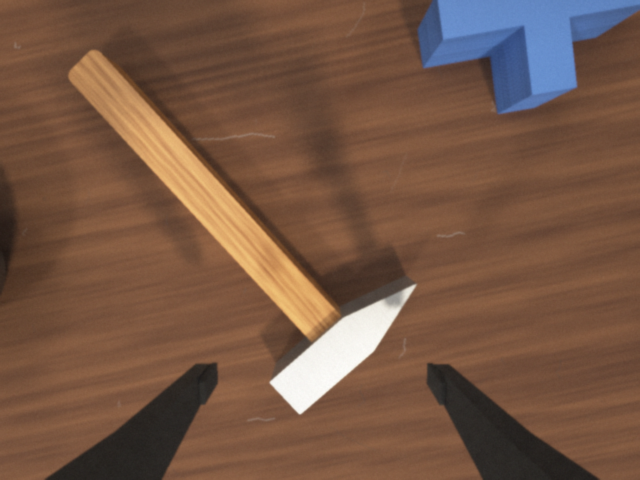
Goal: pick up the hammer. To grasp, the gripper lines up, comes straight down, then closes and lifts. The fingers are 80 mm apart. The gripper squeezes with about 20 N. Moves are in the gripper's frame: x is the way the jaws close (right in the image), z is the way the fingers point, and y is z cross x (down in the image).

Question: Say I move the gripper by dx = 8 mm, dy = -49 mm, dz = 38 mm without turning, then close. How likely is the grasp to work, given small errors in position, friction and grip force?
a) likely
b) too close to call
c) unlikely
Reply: c

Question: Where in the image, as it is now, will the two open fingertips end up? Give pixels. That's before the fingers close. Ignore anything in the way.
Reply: [255, 238] and [422, 238]

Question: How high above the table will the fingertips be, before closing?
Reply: 10 mm
